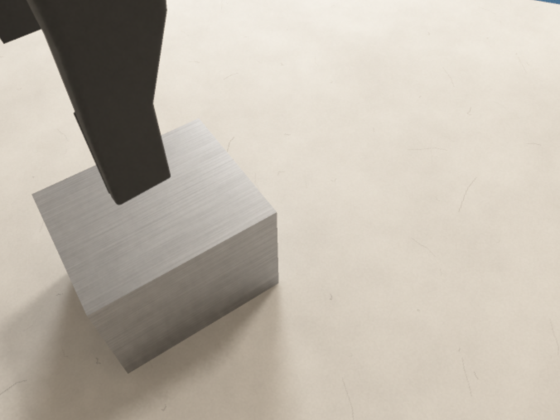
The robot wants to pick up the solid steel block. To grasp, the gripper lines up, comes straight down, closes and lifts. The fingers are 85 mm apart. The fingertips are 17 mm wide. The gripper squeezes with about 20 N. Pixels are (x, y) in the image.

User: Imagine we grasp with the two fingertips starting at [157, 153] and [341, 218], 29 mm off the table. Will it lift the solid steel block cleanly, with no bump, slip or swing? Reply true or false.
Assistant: false
